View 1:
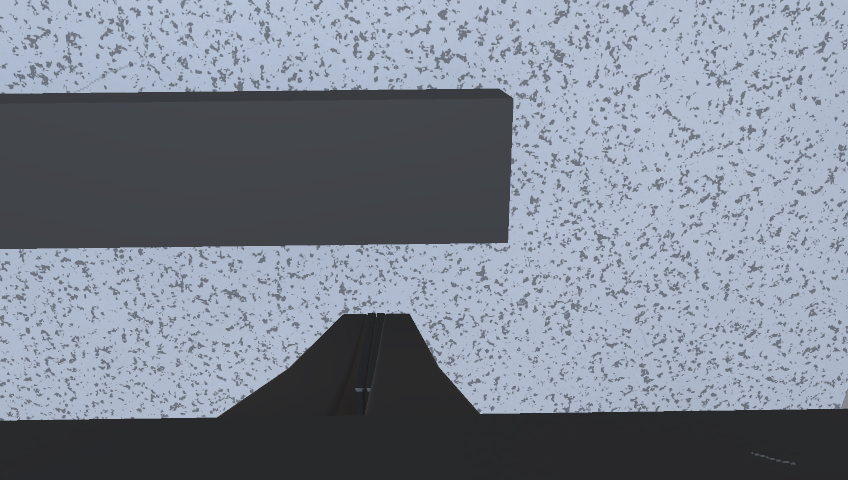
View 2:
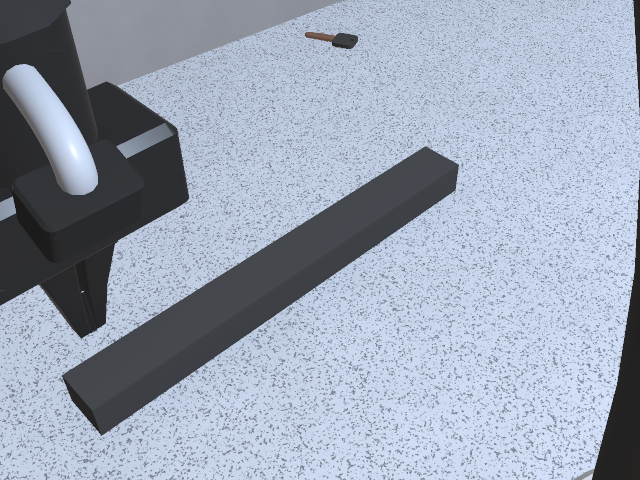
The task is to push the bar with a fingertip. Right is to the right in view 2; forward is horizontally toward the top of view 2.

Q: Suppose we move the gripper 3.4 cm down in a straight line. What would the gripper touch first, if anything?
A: The table
